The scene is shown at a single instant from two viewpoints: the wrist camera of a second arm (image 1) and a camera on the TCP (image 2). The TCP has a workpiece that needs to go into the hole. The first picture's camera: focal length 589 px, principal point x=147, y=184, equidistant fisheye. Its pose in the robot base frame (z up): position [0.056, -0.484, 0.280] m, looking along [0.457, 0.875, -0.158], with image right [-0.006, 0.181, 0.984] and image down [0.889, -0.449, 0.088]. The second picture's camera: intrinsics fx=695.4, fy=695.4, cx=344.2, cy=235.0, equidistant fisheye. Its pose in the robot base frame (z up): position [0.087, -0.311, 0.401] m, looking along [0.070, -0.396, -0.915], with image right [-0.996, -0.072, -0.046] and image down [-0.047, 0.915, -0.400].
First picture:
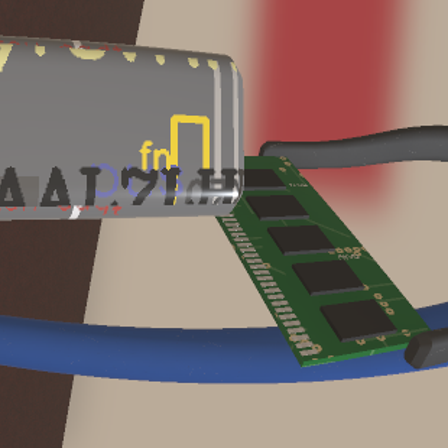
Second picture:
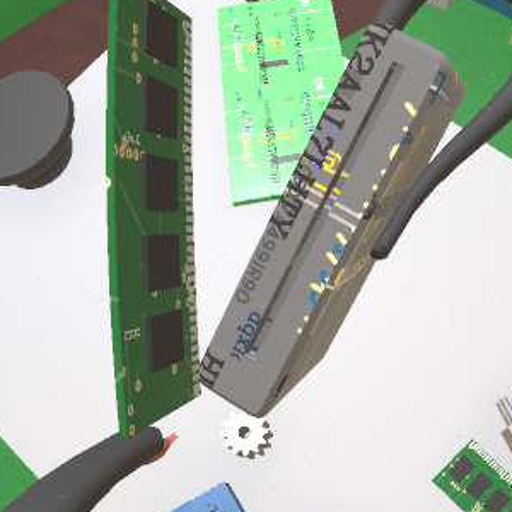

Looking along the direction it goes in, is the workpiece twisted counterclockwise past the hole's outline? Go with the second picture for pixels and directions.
Yes.
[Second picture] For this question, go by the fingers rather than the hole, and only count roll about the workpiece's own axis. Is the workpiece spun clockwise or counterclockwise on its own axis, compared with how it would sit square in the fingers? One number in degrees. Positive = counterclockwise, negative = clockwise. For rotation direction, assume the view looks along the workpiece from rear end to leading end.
0
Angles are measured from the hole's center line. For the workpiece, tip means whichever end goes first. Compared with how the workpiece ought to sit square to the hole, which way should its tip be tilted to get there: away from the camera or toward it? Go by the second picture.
Toward it
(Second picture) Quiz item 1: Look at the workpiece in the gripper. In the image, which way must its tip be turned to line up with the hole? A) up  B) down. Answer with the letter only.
A
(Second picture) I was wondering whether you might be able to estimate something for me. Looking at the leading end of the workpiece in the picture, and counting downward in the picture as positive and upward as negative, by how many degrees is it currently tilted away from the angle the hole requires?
+5°
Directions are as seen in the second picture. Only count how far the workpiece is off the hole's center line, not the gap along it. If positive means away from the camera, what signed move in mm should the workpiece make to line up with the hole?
-18 mm
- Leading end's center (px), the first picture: x=230, y=239
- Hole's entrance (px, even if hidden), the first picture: x=127, y=149
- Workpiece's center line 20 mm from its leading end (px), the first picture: x=305, y=235
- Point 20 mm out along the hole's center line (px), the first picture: x=214, y=152
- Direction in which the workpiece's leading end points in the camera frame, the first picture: [-0.96, 0.01, -0.26]
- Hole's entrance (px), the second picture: x=319, y=218
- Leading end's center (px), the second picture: x=189, y=204
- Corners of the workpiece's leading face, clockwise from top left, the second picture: x=185, y=27, x=192, y=26, x=201, y=386, x=194, y=386
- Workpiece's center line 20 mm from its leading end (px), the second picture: x=146, y=201
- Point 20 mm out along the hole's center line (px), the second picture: x=292, y=226
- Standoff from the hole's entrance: 27 mm
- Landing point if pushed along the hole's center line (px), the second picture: x=239, y=197
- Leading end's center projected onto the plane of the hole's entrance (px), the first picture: x=119, y=244
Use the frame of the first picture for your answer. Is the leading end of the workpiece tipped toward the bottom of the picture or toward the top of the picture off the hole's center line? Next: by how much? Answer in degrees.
Down, 1°
